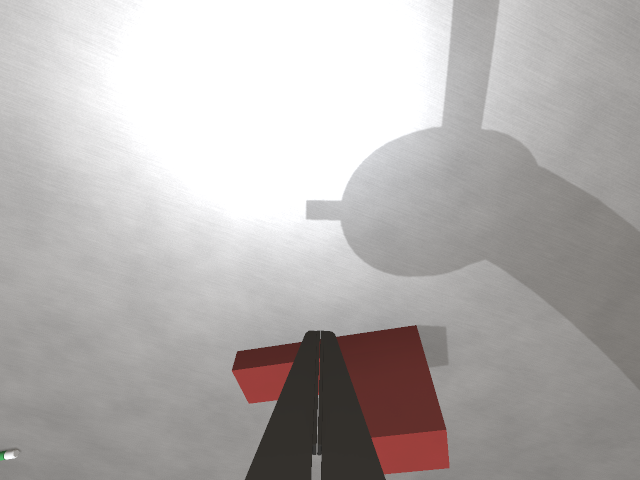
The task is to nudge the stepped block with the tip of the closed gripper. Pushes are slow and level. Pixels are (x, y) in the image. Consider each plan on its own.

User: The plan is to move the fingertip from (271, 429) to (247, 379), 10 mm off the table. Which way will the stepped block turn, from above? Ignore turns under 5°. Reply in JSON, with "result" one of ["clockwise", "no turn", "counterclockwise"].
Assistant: {"result": "clockwise"}

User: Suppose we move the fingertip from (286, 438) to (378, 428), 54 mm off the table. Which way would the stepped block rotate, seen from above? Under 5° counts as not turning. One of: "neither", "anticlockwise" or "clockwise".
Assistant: neither

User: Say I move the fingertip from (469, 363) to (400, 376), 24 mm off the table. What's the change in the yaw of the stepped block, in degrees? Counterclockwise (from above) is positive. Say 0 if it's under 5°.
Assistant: 0

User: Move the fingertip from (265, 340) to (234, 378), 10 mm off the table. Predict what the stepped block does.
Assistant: It slides, and turns counterclockwise by about 10° (seen from above).

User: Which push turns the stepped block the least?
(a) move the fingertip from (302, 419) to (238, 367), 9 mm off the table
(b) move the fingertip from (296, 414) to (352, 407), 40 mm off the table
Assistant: (b)
